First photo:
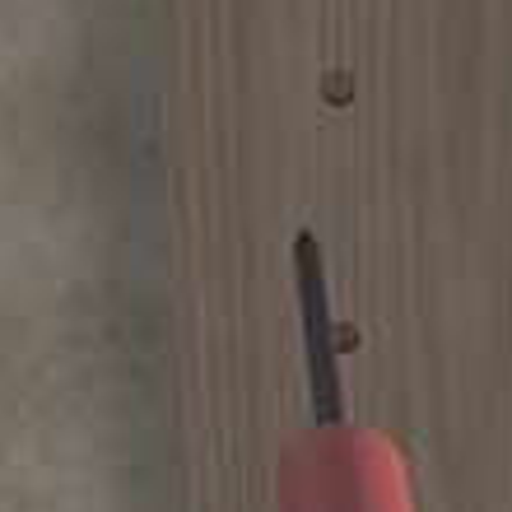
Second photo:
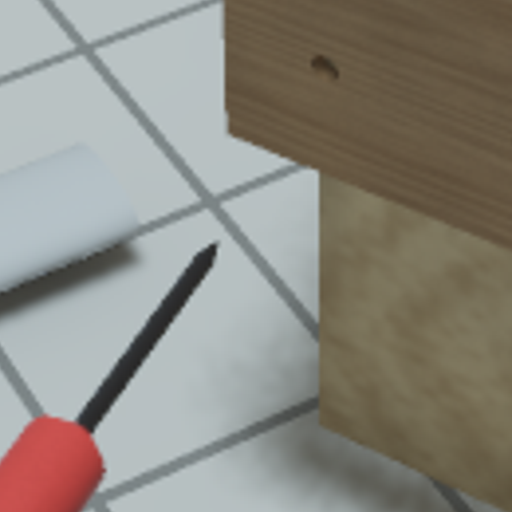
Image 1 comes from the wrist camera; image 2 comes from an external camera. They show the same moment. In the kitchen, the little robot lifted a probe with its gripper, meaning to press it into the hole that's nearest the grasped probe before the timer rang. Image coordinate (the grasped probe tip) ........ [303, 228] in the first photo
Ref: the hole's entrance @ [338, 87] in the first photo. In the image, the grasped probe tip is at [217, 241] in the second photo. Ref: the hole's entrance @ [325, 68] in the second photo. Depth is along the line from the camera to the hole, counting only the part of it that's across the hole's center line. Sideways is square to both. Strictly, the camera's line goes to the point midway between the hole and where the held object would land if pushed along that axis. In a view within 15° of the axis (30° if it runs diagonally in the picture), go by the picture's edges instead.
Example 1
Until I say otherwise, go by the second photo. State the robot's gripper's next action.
Swing the probe's tail end 3 deg left and 8 deg to the far side, pivoting on its tip. Move the probe 4 mm left and 1 mm to the near side. Then guide it straight in.
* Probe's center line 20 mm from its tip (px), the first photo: [320, 352]
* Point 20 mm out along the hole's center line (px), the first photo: [336, 161]
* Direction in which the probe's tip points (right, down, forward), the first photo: [-0.10, -0.65, 0.75]
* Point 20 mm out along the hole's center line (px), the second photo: [239, 167]
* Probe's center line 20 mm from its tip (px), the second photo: [137, 352]
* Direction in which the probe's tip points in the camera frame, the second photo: [0.48, -0.44, 0.76]
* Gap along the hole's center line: 29 mm
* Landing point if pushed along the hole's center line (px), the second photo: [344, 93]
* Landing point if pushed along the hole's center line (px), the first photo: [310, 113]
